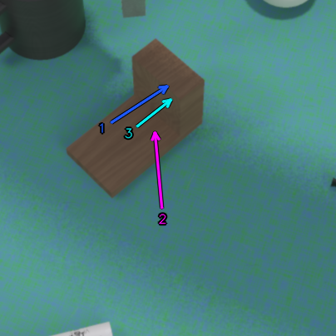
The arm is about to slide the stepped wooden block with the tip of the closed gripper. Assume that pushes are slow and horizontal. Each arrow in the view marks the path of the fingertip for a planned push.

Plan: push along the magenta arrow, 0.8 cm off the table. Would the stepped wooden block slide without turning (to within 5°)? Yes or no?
No
